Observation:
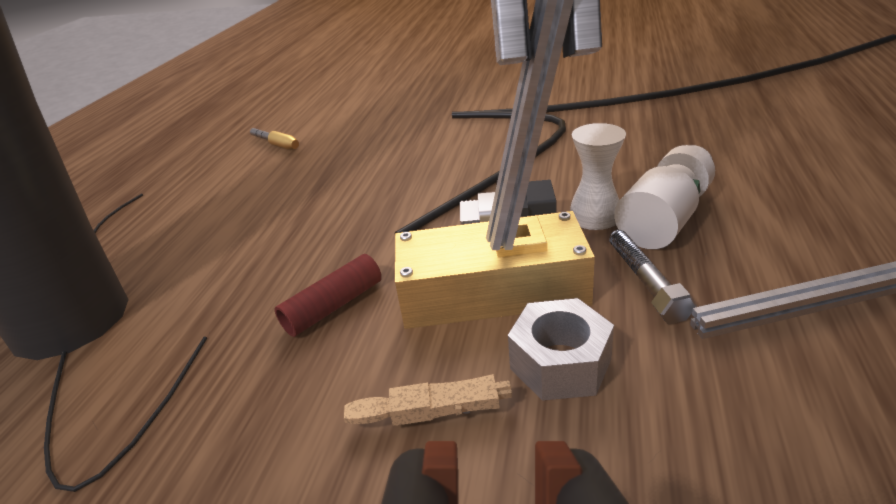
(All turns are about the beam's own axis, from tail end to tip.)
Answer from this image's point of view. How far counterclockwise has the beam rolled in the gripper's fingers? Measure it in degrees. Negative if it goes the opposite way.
12.2
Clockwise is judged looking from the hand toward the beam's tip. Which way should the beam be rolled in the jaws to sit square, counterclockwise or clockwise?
Clockwise
